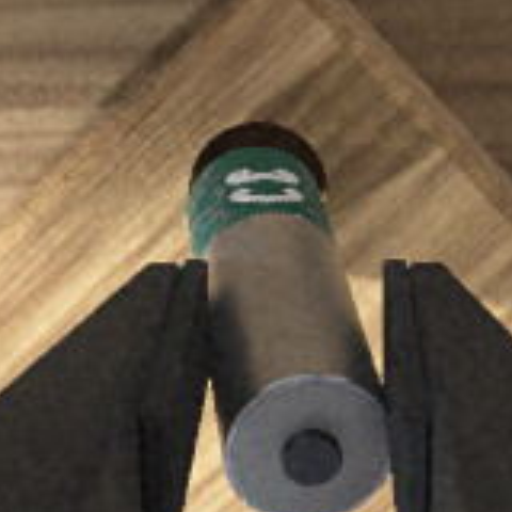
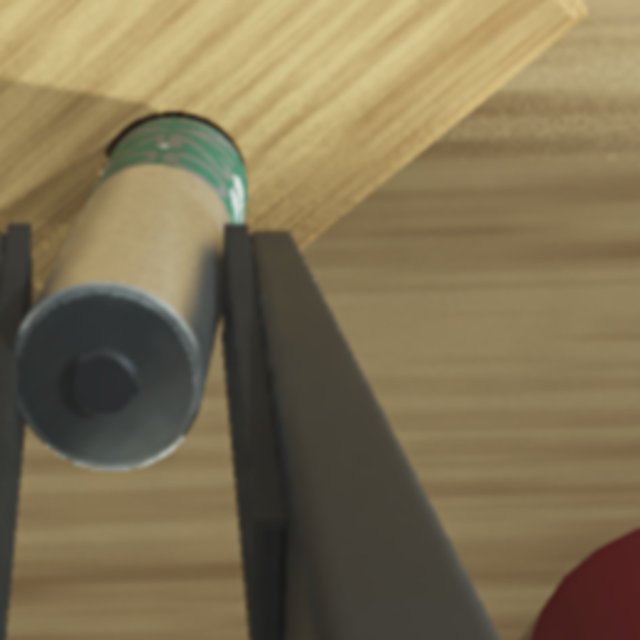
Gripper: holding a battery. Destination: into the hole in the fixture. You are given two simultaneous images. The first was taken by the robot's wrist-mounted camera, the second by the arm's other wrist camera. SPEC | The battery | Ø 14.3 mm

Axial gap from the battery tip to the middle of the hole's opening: 3.8 mm
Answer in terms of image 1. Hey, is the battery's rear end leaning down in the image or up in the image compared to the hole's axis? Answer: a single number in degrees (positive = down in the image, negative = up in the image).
10
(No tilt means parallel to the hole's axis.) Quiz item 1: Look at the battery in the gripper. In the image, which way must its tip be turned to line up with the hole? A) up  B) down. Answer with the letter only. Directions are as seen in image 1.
B
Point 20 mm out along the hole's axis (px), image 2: (177, 276)
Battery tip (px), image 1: (254, 207)
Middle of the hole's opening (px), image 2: (172, 179)
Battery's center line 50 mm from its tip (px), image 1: (310, 453)
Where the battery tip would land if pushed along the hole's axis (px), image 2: (175, 170)
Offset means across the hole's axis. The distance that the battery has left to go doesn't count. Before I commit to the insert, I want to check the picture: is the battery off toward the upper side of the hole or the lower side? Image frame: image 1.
It's off toward the lower side in the picture.
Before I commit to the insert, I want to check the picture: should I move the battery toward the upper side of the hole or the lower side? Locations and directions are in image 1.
Move it toward the upper side in the picture.
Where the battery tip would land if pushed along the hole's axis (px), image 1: (255, 199)
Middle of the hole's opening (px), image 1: (258, 189)
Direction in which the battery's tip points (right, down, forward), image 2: [0.13, -0.13, 0.98]
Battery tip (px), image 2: (176, 187)
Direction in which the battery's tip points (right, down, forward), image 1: [-0.13, -0.44, 0.89]
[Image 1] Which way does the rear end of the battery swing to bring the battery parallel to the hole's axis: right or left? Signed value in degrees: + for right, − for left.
-7
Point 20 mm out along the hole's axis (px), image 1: (250, 236)
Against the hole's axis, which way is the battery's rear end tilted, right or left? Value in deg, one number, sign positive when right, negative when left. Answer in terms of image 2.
-7
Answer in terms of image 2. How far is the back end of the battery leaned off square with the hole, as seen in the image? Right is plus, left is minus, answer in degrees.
-7°
